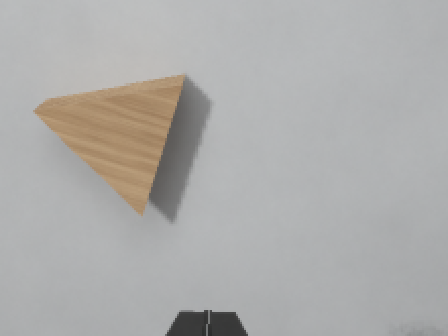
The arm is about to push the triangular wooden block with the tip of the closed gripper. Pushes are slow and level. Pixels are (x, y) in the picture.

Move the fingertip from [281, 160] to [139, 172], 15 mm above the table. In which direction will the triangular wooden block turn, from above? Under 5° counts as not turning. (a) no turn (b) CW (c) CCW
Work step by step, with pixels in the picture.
In the picture, it goes mostly left.
The center of mass is at [122, 130].
The push's line passes below the center of mass.
Pushing left, below the center of mass, turns it clockwise.
Answer: b
